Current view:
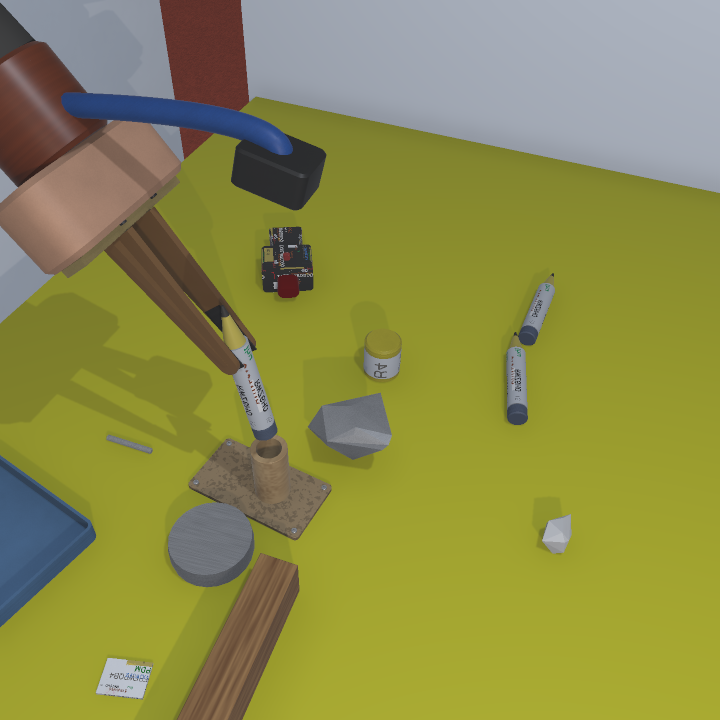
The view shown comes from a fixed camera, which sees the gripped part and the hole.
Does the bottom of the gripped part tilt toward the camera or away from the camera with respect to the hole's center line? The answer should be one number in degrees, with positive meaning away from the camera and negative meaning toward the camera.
-8.4
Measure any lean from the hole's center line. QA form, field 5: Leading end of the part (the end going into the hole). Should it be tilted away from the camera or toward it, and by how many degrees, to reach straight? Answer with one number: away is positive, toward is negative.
8.4°
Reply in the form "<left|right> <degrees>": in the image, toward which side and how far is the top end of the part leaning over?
left 10.0
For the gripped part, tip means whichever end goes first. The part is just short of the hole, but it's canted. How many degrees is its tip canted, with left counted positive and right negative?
-10.0°
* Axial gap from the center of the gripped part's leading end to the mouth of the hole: 24.7 mm
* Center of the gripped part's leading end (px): x=266, y=433
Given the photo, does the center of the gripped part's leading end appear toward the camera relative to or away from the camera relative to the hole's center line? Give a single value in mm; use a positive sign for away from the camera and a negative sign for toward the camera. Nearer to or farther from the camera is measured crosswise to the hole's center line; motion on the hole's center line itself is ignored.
-5.2
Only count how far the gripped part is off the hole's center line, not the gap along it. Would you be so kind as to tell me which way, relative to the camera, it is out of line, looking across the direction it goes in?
Toward the camera
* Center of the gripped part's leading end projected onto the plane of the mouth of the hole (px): x=268, y=453
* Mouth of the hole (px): x=268, y=448
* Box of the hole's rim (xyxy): [255, 438, 281, 458]
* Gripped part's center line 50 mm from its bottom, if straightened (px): x=261, y=387
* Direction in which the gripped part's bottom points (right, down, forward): [0.17, 0.78, 0.60]
